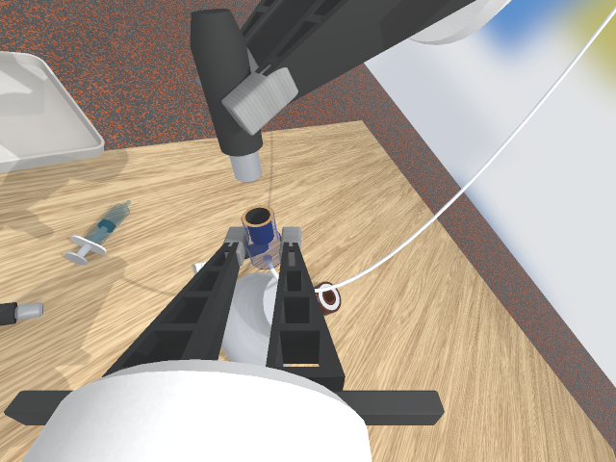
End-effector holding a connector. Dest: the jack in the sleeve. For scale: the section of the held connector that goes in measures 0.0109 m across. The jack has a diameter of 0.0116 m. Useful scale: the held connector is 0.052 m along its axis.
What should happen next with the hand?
It's lined up and straight, so guide it straight in.
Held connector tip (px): (249, 177)
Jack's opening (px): (257, 215)
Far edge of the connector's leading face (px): (248, 172)
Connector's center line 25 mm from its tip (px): (234, 114)
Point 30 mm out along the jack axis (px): (244, 157)
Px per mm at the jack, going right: 2.2
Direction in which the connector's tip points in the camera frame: [0.04, 0.70, 0.72]
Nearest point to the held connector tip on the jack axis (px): (248, 177)
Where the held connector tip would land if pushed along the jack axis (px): (258, 215)
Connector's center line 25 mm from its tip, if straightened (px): (234, 114)
